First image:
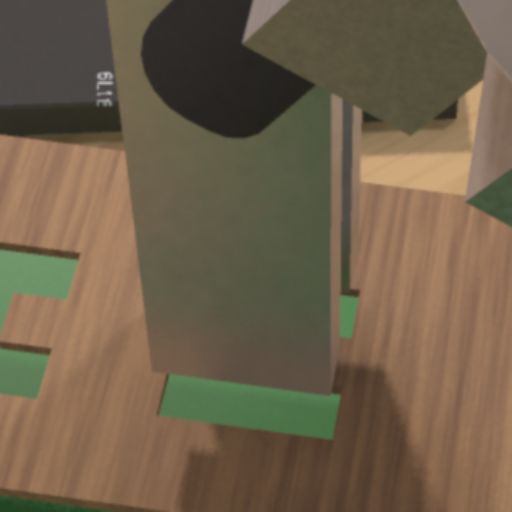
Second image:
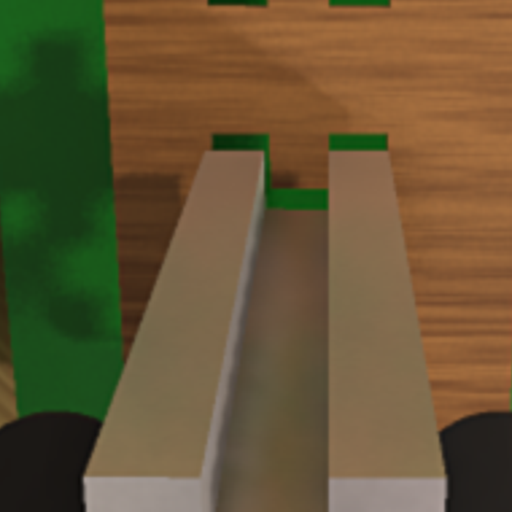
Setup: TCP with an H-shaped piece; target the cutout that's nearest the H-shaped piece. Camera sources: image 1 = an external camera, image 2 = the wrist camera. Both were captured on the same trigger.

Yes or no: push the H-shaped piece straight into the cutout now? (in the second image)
Yes. It's lined up and straight, so slide it straight in.
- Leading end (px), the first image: (258, 307)
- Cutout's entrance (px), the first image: (260, 351)
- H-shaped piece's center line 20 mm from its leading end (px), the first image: (253, 212)
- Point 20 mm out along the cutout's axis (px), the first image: (256, 260)
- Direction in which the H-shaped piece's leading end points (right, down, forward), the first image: [-0.04, 0.66, 0.75]
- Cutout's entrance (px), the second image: (299, 220)
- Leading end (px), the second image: (297, 240)
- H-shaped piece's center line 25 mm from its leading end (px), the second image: (292, 304)
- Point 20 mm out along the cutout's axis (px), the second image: (297, 264)
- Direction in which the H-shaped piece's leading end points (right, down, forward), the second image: [0.01, -0.40, 0.92]
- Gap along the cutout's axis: 10 mm
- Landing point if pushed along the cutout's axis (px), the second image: (298, 219)
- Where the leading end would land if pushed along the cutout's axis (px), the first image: (260, 351)
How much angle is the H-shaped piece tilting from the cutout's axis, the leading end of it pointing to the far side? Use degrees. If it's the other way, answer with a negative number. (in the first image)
0
